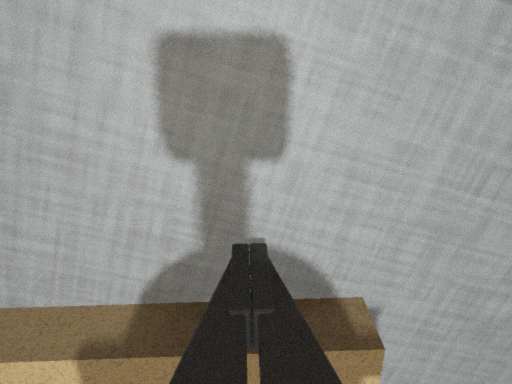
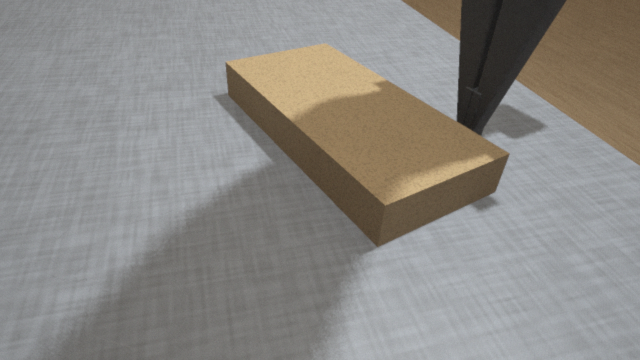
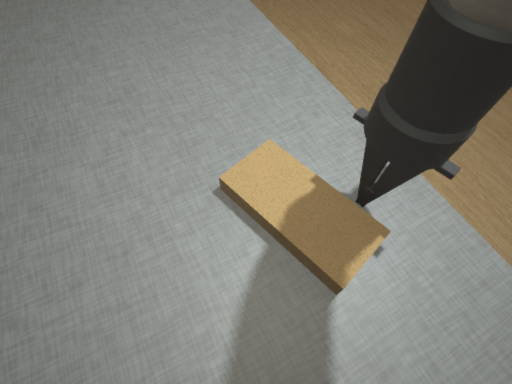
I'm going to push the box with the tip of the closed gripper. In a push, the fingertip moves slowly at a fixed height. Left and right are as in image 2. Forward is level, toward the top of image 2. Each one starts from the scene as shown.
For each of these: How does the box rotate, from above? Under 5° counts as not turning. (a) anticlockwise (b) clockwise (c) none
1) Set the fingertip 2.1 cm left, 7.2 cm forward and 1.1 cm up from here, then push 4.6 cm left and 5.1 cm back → a
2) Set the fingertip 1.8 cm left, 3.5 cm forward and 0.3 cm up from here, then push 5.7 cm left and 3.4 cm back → c
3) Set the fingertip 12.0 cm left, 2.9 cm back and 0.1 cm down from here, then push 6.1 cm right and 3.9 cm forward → c
